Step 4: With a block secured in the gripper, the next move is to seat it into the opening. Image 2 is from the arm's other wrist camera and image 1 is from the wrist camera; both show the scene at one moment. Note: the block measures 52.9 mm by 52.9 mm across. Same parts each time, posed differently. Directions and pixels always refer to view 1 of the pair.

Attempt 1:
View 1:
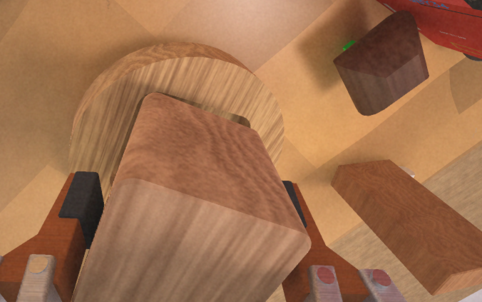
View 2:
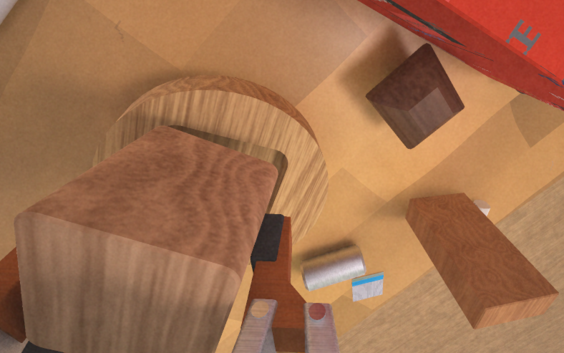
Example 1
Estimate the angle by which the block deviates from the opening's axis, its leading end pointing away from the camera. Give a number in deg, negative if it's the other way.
10
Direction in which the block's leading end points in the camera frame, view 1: [0.00, -0.46, 0.89]

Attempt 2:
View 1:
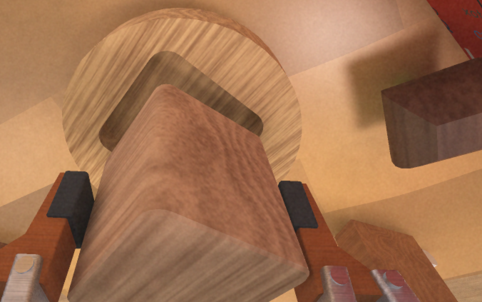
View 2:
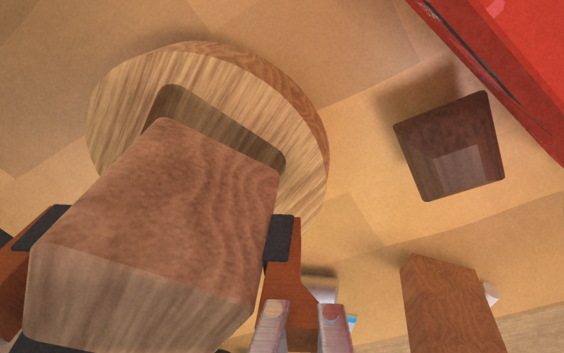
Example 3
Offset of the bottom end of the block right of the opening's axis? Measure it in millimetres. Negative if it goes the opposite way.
2.9
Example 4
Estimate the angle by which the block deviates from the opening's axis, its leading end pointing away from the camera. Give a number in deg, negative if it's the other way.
-3
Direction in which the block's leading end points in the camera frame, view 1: [-0.02, -0.60, 0.80]

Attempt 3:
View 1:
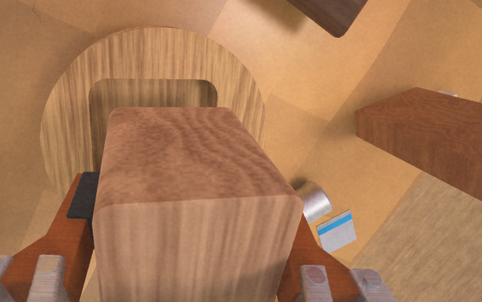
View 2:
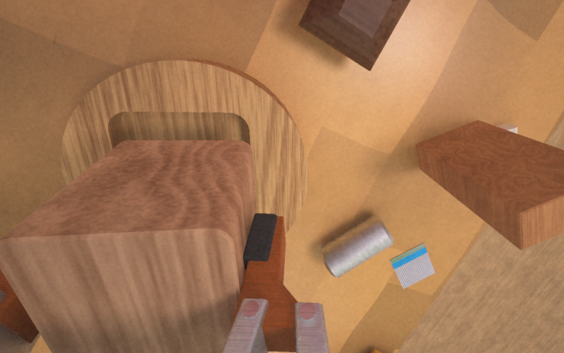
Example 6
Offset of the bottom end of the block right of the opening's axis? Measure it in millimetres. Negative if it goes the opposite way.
4.1
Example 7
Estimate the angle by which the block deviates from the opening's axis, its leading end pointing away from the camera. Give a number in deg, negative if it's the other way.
-4
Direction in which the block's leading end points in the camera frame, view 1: [-0.16, -0.46, 0.87]

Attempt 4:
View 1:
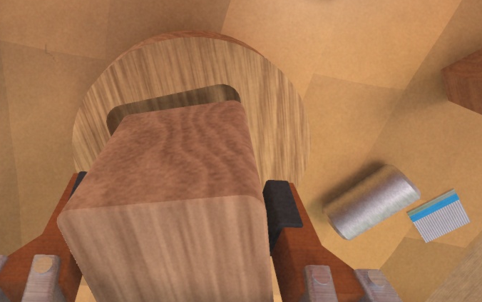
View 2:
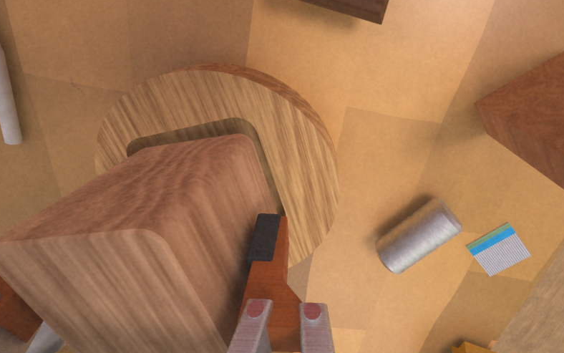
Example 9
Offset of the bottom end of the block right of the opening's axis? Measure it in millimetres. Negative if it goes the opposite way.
3.3
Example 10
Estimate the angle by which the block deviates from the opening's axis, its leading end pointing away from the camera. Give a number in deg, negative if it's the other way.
-1
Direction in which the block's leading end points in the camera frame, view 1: [0.10, -0.47, 0.88]

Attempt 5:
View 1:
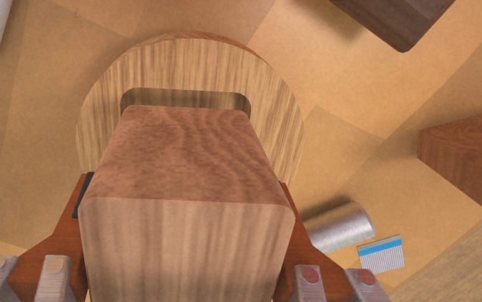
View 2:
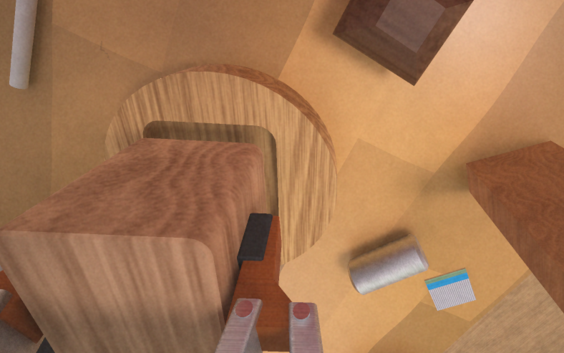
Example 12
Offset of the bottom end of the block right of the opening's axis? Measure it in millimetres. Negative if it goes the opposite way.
0.0
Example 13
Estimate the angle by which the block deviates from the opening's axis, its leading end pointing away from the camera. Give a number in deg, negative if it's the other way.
0
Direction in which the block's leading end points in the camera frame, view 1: [0.00, -0.46, 0.89]
